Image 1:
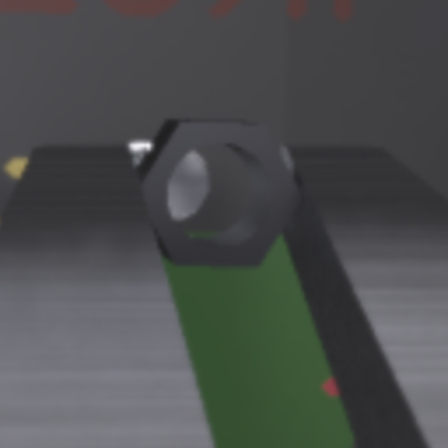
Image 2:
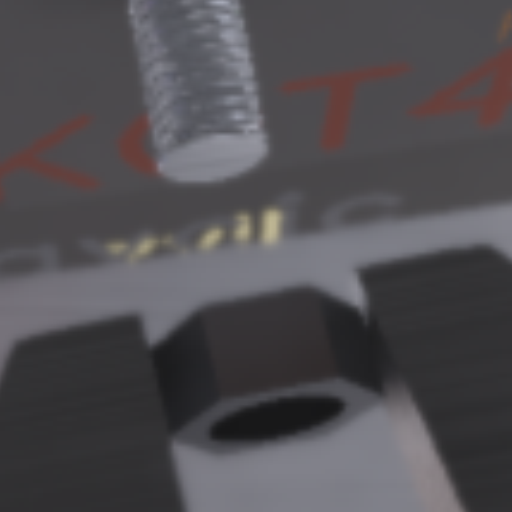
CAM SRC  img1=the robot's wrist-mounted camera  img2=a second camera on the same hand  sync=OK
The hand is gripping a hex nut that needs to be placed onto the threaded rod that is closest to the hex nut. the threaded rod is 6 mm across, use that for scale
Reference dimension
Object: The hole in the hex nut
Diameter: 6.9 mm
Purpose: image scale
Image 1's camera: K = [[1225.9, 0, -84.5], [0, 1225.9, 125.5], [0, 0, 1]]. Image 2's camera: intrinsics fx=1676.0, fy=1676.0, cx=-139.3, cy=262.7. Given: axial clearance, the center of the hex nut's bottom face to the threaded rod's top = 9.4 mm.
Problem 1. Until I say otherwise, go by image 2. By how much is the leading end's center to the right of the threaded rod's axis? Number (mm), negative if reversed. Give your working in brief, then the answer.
Leading end at (252,325), threaded rod at (212,160)
Gap along the axis ≈ 9.4 mm
Pushed straight on, it lands at (221,159)
Its miss has a component of 8.3 px to the right
Scale that way ≈ 19.25 px/mm
Offset = 8.3 / 19.25 = 0.4 mm
Answer: 0.4
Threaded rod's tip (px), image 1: (173,182)
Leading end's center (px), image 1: (202,188)
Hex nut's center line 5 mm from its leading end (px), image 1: (219,194)
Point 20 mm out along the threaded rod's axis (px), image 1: (257,199)
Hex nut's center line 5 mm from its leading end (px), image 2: (275,417)
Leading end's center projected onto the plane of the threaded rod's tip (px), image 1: (167,181)
